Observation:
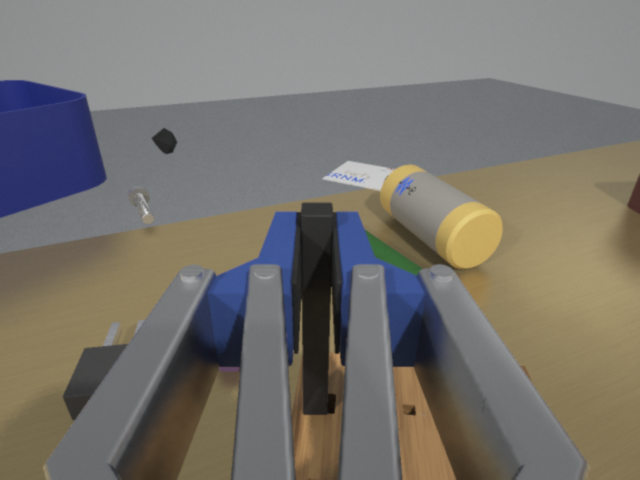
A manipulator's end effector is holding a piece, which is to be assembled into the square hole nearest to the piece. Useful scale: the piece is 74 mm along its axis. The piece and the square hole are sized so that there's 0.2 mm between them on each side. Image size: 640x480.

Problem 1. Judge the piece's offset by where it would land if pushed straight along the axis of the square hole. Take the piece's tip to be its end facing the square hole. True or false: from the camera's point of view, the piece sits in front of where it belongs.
True

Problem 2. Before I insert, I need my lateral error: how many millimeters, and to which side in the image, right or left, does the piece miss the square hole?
2.7 mm, left

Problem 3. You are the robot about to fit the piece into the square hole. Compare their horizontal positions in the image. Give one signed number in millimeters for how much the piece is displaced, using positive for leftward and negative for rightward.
+2.7 mm

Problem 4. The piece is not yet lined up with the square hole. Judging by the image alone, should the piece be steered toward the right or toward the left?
Toward the right

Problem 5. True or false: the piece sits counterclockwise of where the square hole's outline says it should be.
True.

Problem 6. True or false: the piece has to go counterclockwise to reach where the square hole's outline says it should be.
False.

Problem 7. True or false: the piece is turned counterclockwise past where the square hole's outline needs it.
True
